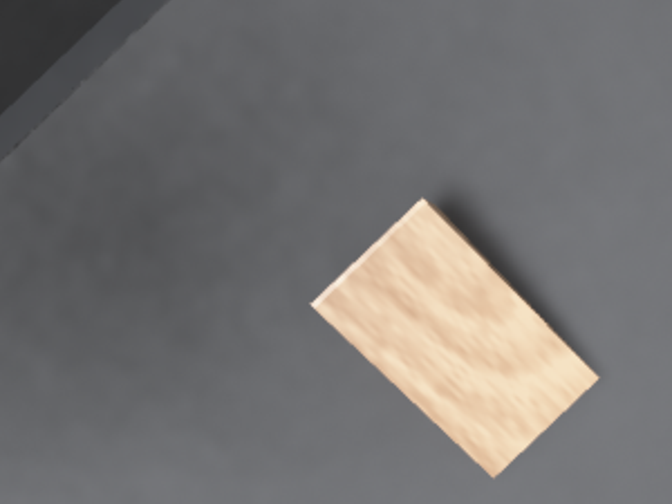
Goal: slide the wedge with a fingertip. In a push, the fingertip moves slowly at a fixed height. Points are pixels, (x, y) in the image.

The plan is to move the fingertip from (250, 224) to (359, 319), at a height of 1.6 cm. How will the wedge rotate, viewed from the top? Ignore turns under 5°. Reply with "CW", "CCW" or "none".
CCW
